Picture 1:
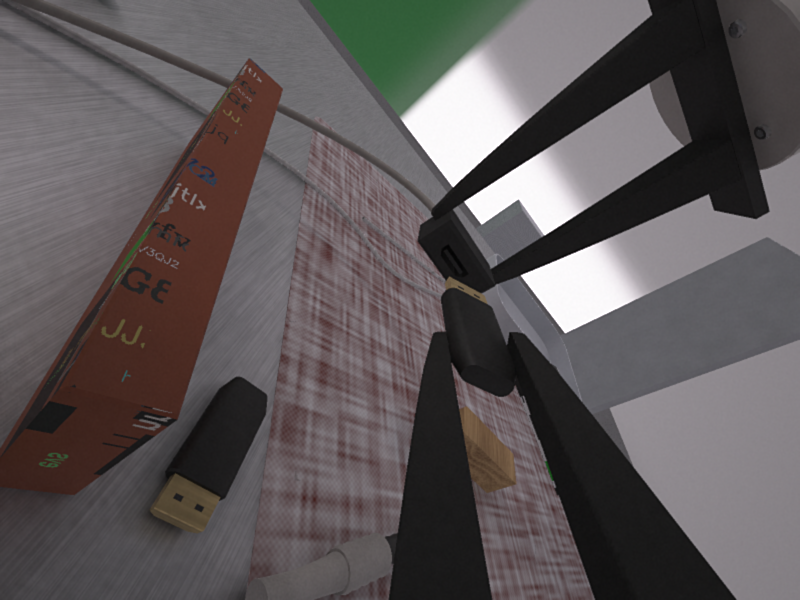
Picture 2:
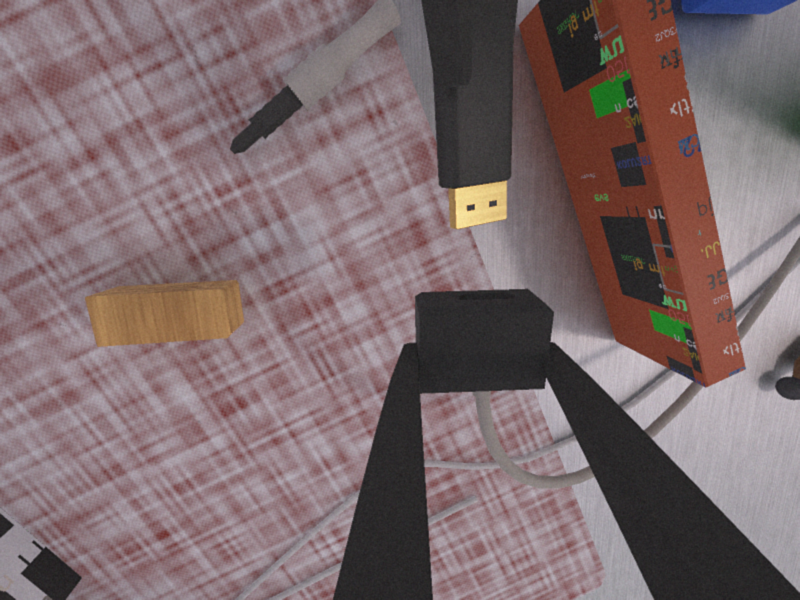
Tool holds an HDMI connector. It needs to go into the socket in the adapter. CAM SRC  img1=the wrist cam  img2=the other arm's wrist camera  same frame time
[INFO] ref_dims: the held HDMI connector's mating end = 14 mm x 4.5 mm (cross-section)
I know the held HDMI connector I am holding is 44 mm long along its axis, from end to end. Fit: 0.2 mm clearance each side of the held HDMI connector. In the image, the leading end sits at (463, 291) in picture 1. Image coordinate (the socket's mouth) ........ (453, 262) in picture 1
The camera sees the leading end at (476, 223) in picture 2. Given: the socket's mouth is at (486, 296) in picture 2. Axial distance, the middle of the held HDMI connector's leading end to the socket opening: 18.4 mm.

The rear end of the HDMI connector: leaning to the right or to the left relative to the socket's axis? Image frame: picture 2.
left
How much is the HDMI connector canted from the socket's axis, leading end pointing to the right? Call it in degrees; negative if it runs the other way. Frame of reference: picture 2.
3.3
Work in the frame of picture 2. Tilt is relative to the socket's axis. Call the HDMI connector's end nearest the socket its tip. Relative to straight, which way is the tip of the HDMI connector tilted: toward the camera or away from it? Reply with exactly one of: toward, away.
away
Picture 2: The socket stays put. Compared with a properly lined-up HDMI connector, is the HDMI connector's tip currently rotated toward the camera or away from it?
The tip is rotated 3.8° away from the camera.
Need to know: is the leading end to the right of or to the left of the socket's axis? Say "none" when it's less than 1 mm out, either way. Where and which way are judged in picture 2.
left
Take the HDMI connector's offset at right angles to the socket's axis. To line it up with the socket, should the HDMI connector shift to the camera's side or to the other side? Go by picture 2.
the other side
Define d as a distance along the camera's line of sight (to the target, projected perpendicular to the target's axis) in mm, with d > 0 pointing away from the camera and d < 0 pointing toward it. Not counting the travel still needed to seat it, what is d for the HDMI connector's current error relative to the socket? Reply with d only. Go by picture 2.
-1.8
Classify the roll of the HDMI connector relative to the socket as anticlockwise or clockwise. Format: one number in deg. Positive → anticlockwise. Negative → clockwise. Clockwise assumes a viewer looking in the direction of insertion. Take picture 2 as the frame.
24.5
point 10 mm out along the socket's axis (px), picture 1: (454, 273)
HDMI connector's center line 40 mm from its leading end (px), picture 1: (485, 371)
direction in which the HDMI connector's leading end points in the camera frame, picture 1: [0.02, -0.50, 0.87]
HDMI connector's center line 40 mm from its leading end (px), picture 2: (472, 16)
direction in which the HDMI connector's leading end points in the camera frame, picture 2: [0.09, 0.92, 0.37]
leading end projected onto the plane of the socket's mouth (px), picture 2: (472, 297)
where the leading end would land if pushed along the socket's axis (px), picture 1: (460, 269)
